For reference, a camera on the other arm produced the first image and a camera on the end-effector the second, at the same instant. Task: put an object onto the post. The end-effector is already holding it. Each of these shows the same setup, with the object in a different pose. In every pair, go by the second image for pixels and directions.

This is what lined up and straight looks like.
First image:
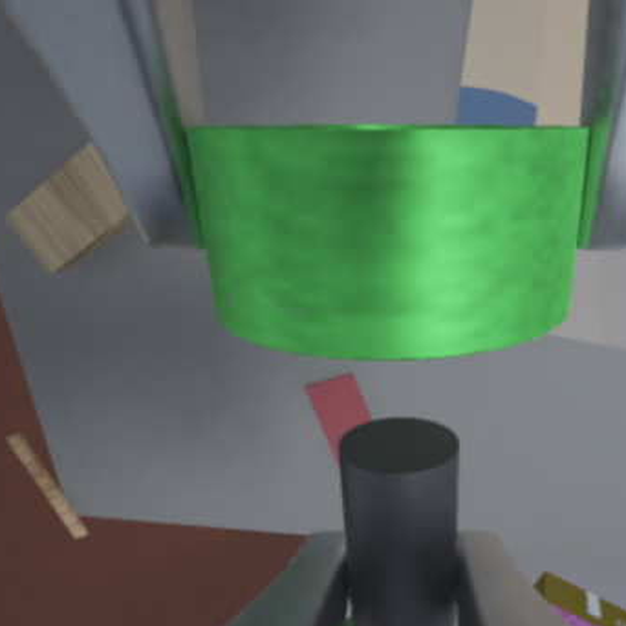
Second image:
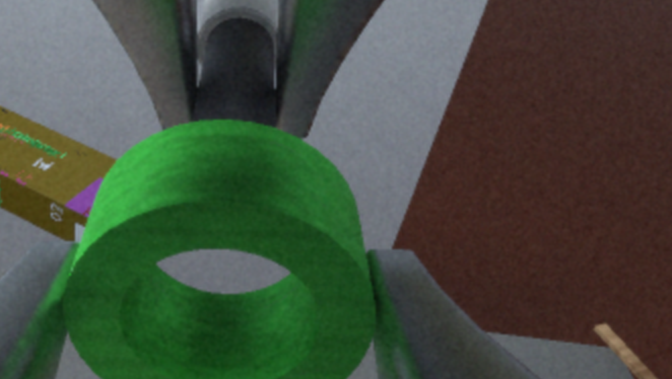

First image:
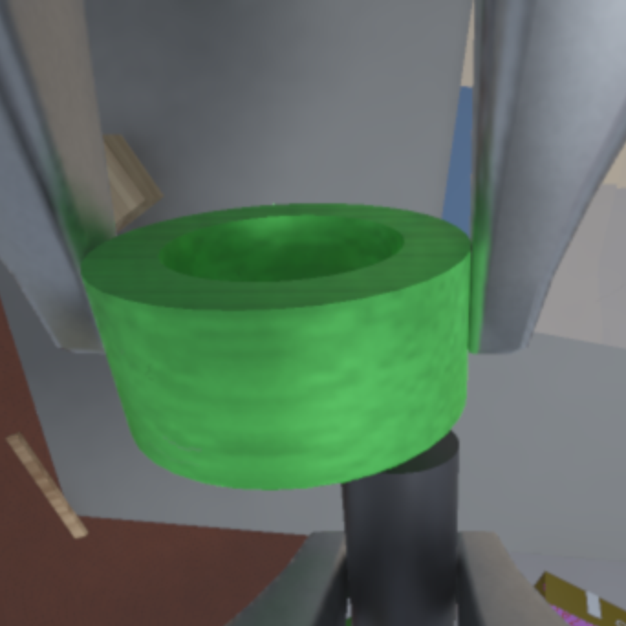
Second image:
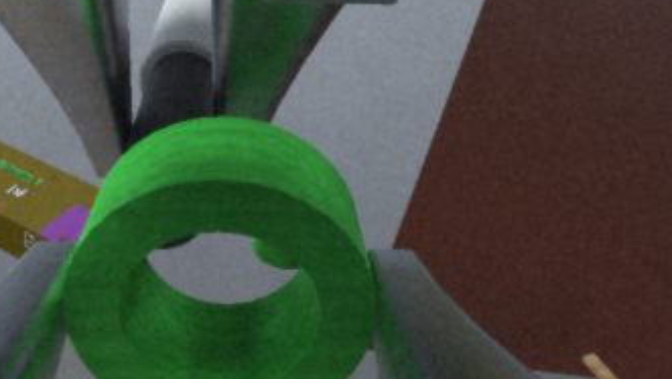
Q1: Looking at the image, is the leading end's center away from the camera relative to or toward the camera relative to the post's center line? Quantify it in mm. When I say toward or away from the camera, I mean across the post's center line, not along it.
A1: Toward, 2.4 mm

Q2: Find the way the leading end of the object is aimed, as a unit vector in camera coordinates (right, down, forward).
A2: [0.01, -0.45, 0.89]
